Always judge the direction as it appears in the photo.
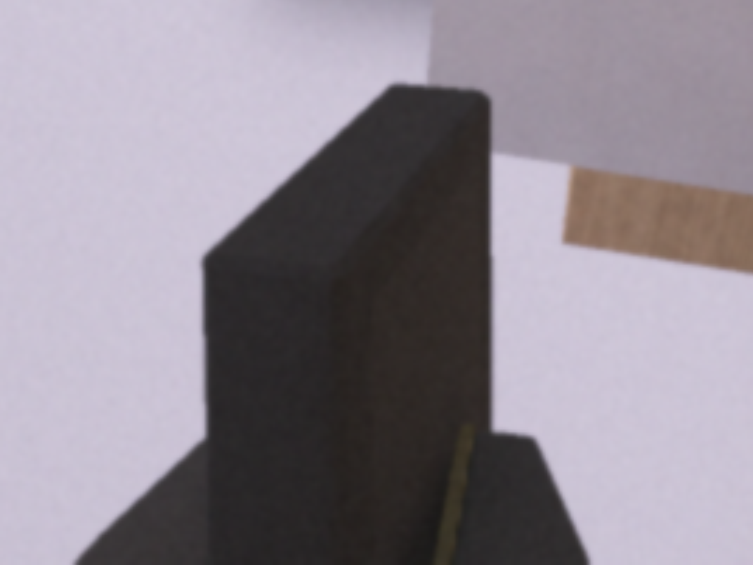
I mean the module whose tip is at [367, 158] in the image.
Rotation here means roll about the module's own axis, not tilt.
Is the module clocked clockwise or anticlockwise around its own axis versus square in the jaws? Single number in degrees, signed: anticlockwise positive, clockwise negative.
-11
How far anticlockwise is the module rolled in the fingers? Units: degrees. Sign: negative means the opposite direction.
-11
